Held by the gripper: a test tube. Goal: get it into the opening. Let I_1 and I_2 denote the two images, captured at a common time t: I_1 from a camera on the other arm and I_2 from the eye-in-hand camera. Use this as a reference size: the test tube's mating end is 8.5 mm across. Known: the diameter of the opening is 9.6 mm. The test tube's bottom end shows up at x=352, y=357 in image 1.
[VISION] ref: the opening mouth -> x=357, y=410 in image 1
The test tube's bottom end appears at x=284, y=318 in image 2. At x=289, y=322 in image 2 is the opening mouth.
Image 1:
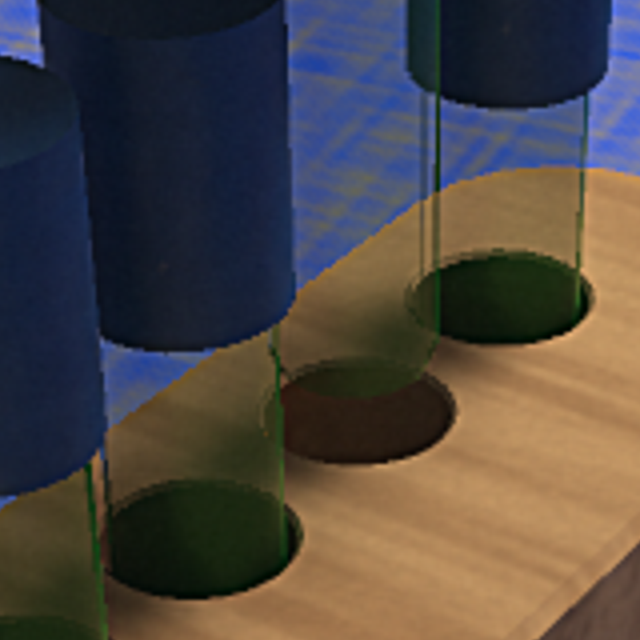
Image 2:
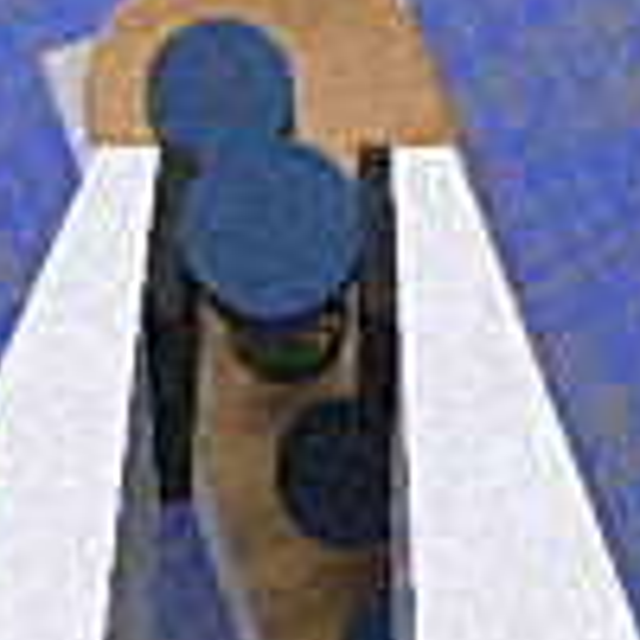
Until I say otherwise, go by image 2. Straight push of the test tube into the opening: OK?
Yes. It's lined up and straight, so guide it straight in.

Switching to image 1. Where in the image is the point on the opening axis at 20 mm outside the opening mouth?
x=351, y=22

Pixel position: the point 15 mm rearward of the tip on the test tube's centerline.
x=348, y=65

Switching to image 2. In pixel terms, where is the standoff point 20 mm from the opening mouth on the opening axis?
x=285, y=291

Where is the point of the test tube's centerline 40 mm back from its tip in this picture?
x=273, y=244

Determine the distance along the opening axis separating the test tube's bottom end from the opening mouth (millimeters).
2.8 mm

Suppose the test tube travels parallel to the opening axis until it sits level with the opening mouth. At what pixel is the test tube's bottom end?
x=284, y=322

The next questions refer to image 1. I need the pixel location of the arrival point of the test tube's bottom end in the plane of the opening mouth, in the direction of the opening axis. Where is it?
x=353, y=407

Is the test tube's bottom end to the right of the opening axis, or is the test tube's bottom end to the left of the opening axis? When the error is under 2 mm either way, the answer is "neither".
neither

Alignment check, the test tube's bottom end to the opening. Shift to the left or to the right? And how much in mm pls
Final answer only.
right, 0.2 mm
